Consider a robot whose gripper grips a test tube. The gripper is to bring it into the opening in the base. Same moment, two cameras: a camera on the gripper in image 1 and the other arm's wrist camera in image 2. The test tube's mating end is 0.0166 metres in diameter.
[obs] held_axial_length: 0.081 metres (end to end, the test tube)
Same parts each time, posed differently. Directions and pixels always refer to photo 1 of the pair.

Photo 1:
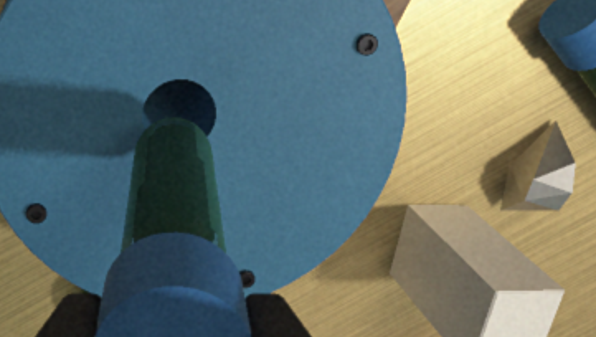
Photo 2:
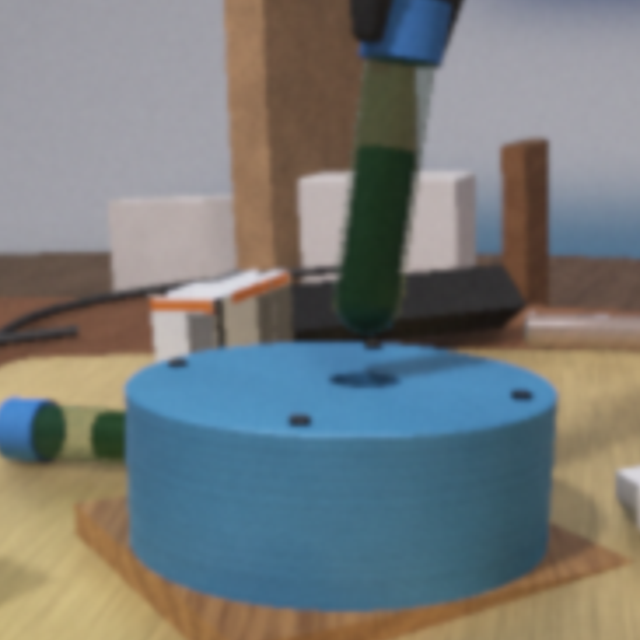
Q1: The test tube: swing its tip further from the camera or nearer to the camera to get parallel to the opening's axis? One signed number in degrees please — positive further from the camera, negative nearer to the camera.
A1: -4
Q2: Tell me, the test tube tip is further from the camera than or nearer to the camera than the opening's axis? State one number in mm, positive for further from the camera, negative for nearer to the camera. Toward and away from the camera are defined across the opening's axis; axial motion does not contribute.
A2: 2.0
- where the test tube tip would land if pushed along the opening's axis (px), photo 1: [168, 127]
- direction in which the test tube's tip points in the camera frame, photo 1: [0.00, -0.39, 0.92]
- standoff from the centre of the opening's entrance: 10.8 mm

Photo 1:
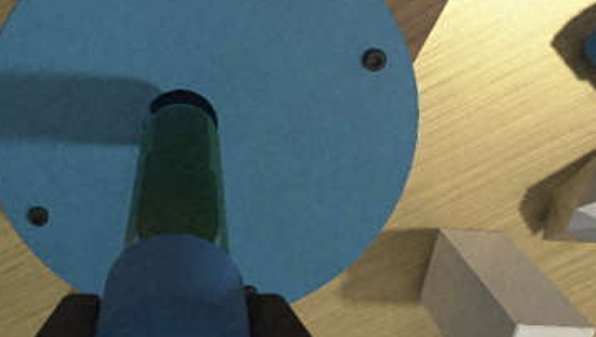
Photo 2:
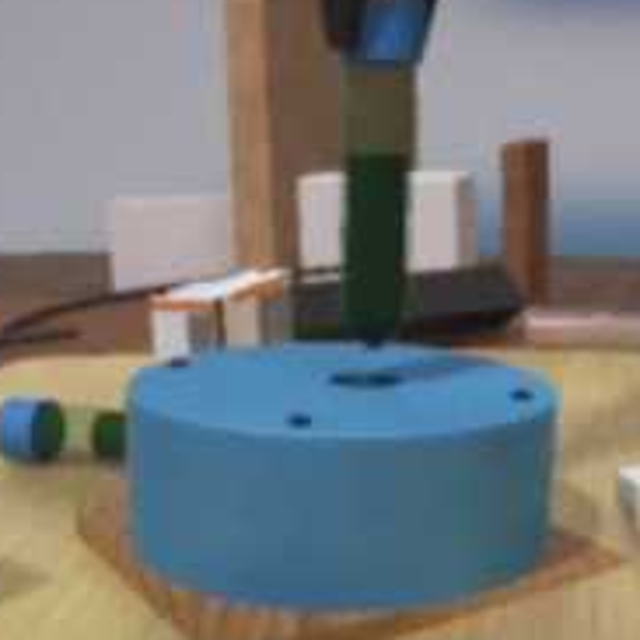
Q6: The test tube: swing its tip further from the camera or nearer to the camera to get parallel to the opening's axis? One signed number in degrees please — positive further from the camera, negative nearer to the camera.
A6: 2
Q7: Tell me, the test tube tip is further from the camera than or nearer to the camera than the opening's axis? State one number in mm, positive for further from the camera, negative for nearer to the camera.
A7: -2.3
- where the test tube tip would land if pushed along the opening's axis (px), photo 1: [180, 116]
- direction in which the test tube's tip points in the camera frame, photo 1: [0.02, -0.44, 0.90]
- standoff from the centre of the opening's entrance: 9.4 mm

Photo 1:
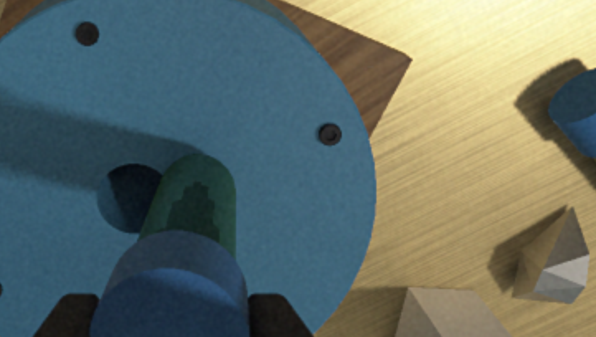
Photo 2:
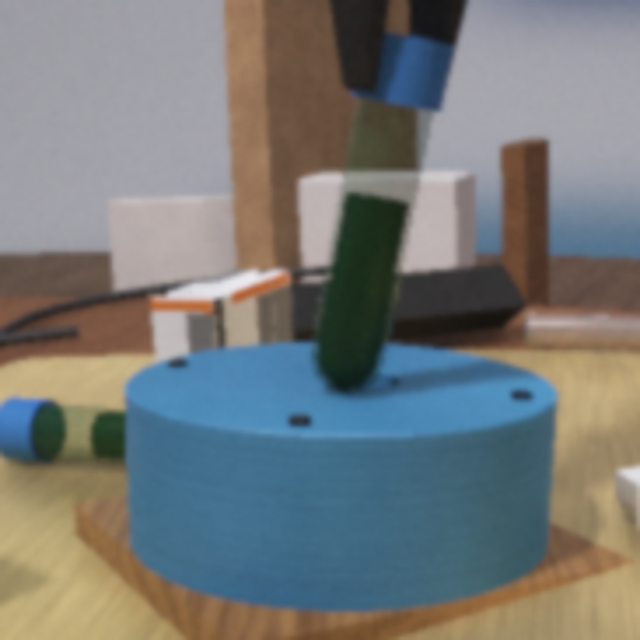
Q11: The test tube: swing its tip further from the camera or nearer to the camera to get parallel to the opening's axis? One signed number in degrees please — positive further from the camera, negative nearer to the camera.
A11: -7
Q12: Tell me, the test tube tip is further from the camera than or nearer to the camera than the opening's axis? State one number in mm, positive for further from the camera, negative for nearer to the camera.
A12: -4.6
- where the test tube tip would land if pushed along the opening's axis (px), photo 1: [199, 182]
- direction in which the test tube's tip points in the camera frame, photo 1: [0.08, -0.27, 0.96]
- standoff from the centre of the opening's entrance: 0.4 mm

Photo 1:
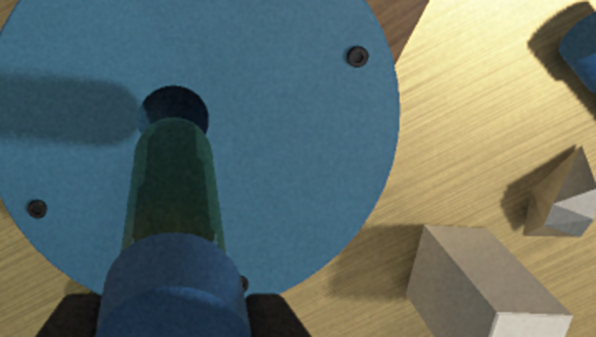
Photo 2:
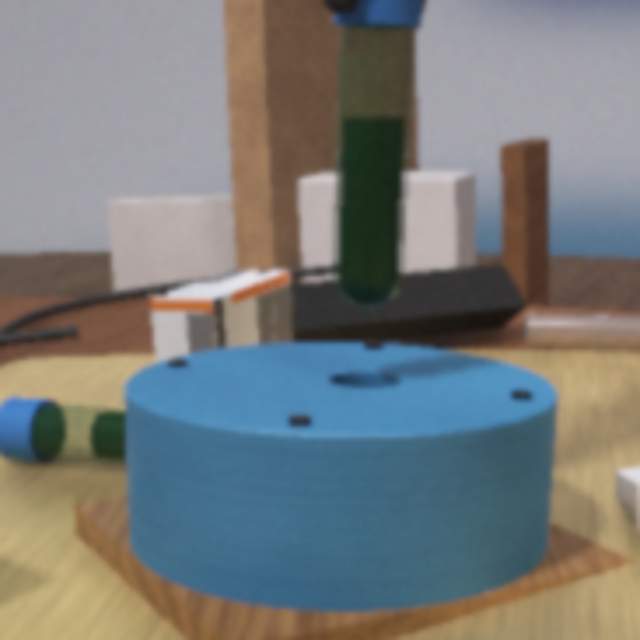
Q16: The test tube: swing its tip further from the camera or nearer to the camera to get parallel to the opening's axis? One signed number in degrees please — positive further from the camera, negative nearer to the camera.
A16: 0
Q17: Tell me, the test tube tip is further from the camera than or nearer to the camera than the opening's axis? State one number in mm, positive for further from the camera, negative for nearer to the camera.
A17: 0.0
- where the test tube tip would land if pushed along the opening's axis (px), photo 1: [173, 120]
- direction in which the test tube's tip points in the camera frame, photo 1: [0.00, -0.39, 0.92]
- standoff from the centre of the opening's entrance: 17.8 mm

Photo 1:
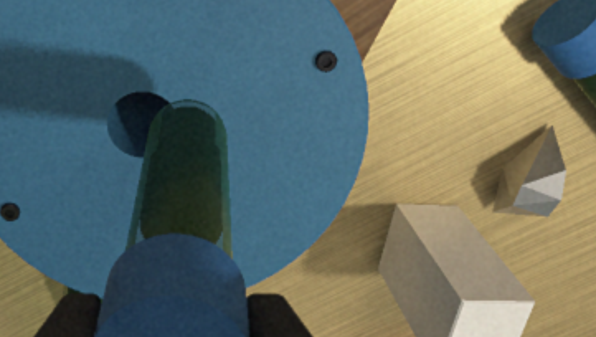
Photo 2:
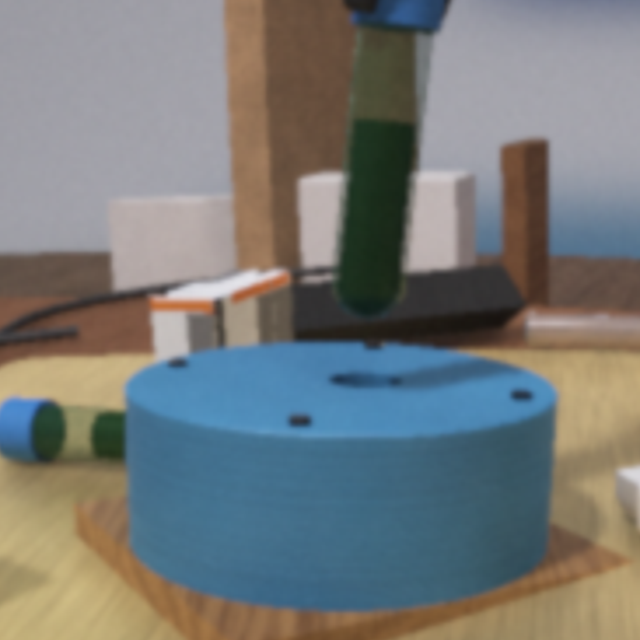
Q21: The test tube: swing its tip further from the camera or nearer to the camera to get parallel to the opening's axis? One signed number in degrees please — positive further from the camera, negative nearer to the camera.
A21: -2
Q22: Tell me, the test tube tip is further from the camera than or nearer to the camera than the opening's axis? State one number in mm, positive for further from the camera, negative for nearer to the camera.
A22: -7.2
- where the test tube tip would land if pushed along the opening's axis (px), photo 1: [185, 96]
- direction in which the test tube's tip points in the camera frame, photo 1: [0.05, -0.46, 0.89]
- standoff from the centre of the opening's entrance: 17.1 mm
